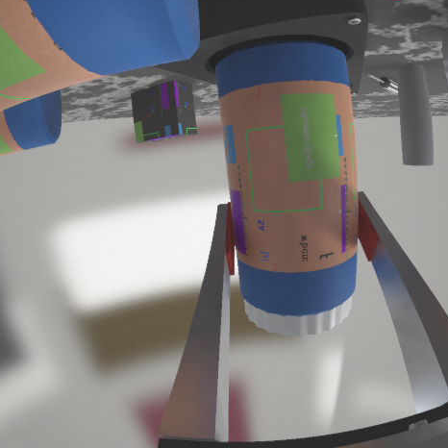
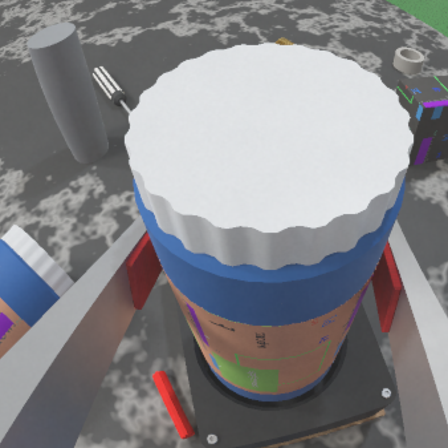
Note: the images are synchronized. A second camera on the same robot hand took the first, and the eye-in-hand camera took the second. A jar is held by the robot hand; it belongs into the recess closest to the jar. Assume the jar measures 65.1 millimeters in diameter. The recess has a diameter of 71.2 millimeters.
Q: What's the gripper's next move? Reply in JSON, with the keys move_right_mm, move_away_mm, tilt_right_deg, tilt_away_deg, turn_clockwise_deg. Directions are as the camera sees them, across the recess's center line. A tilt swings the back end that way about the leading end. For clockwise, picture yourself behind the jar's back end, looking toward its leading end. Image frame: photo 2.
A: {"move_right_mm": 0.2, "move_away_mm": 1.0, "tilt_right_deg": 0, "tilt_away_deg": 0, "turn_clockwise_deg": 0}
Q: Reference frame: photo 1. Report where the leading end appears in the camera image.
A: (279, 60)
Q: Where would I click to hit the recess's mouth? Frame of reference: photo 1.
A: (279, 60)
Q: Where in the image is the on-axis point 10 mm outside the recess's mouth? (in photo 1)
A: (281, 79)
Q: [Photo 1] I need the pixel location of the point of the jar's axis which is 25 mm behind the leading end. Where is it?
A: (285, 108)
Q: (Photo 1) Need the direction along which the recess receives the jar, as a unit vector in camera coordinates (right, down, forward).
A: [-0.11, -0.97, -0.24]
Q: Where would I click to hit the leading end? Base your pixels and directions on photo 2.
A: (270, 337)
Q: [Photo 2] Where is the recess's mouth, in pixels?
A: (270, 335)
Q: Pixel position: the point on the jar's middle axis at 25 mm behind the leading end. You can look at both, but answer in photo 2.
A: (270, 317)
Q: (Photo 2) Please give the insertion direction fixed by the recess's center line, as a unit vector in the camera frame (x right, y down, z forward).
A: [-0.04, 0.65, 0.76]
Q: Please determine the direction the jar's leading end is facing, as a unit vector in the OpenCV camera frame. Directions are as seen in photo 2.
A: [-0.04, 0.65, 0.76]
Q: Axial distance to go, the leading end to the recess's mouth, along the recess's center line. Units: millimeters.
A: 0.2 mm
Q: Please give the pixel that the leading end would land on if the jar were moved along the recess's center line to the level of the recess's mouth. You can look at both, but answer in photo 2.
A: (270, 337)
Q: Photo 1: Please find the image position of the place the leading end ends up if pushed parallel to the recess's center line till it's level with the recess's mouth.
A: (279, 60)
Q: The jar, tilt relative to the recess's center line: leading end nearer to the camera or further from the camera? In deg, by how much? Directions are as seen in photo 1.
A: 0 degrees
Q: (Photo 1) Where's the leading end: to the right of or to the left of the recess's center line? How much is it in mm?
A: 0.2 mm right
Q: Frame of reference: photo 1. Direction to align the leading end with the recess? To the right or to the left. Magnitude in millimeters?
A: 0.2 mm left
